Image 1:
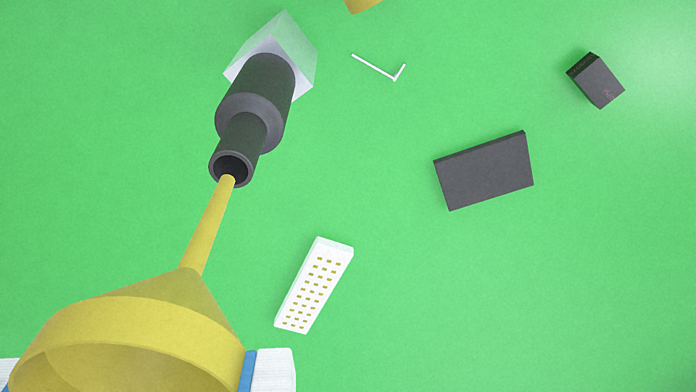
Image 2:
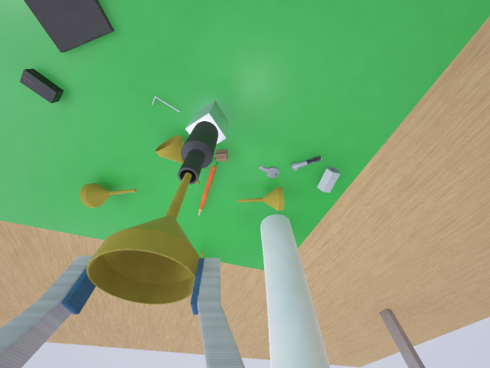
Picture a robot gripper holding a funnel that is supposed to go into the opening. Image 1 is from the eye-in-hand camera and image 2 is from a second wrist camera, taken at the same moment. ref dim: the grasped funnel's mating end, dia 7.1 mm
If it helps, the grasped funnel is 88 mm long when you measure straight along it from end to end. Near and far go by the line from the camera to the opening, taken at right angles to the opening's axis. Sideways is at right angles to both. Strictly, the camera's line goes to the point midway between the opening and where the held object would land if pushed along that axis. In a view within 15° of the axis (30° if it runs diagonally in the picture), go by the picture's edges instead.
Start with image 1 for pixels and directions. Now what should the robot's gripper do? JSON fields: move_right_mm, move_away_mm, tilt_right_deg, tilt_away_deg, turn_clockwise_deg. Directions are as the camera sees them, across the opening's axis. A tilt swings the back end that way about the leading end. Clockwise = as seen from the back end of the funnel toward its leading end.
{"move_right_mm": -0.4, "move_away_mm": -2.9, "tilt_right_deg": 0, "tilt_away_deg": 0, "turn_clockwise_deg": 0}
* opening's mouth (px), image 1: [230, 170]
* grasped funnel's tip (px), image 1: [227, 180]
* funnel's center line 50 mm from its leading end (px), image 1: [187, 276]
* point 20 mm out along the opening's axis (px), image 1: [218, 200]
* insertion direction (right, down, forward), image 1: [-0.02, -0.57, 0.82]
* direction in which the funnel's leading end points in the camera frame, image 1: [-0.01, -0.57, 0.82]
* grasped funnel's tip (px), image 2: [188, 175]
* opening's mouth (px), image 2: [188, 176]
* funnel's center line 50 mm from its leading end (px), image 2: [169, 219]
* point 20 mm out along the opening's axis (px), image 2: [182, 190]
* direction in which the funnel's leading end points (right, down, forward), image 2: [-0.02, -0.57, 0.82]
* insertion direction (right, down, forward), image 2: [-0.02, -0.57, 0.82]
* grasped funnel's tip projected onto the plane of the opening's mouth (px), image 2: [188, 173]
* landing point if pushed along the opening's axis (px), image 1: [229, 176]
